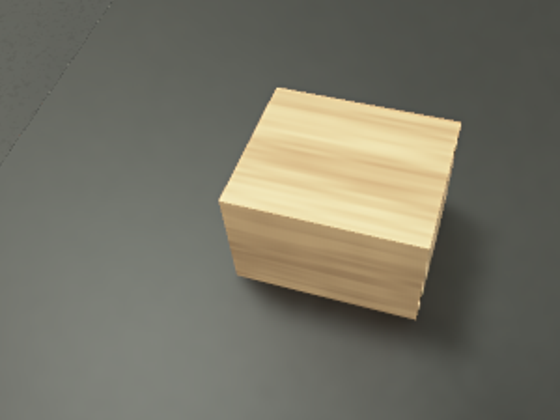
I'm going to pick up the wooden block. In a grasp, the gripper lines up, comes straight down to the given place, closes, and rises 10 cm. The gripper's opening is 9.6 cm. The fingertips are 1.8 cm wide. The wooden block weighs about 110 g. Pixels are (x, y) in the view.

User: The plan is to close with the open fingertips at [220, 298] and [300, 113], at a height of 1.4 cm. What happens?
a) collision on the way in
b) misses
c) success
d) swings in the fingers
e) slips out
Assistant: c
